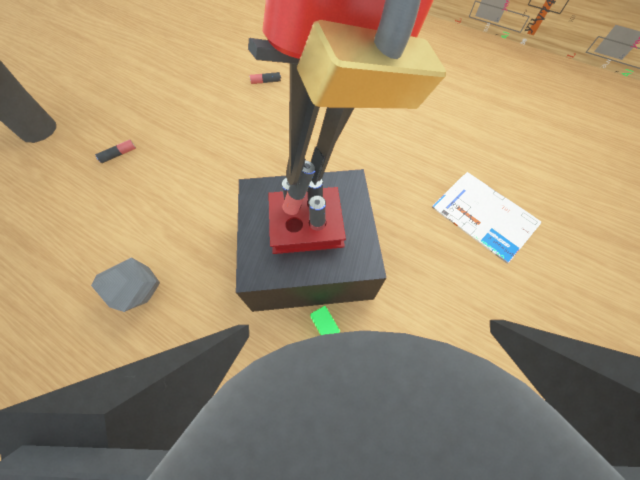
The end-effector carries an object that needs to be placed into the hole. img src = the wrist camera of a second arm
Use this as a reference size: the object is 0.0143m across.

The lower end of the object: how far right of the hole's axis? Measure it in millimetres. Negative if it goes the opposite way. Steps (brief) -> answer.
Bottom at [290, 208], hole at [294, 224]
Gap along the axis ≈ 22.3 mm
Pushed straight in, it lands at [292, 221]
Its miss has a component of 1.1 px left
Scale that way ≈ 1.08 px/mm
Offset = 1.1 / 1.08 = 1.0 mm
Answer: -1.0
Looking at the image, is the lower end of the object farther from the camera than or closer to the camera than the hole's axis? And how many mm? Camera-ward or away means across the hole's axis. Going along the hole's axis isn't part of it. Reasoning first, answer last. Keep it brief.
Bottom at [290, 208], hole at [294, 224]
Gap along the axis ≈ 22.3 mm
Pushed straight in, it lands at [292, 221]
Its miss has a component of 3.5 px farther from the camera
Scale that way ≈ 0.93 px/mm
Offset = 3.5 / 0.93 = 3.8 mm
Answer: farther, 3.8 mm
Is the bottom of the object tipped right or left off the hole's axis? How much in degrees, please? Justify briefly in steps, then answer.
Bottom at [290, 208]
50 mm back along its center line: [306, 166]
If it were straight, that would be at [284, 171]
The difference has a component of 23.1 px right
At about 1.36 px/mm, that's 23.1 / 1.36 = 17.0 mm
Its top leans asin(17.0 / 50) = 20° that way, so its bottom points left
Answer: left, 20 deg
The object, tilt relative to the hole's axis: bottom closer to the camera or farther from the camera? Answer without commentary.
closer
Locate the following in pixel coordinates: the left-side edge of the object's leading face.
[282, 208]
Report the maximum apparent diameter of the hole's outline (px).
18 px
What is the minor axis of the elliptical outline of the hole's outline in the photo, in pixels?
15 px
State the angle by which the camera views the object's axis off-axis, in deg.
42 deg
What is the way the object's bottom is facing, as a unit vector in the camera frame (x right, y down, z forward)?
[-0.32, 0.56, 0.77]
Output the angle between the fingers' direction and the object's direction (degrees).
7 deg
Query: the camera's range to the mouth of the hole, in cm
28.4 cm
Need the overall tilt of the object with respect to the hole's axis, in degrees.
21 deg
